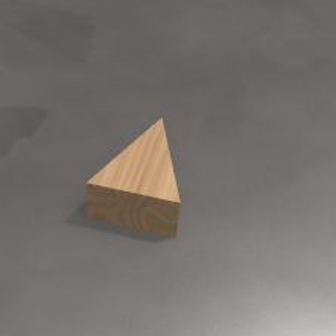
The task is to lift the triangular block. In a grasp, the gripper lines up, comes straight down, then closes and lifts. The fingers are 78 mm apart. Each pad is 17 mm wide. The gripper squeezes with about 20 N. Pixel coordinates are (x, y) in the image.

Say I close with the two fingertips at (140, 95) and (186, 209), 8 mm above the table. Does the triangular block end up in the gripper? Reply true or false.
false
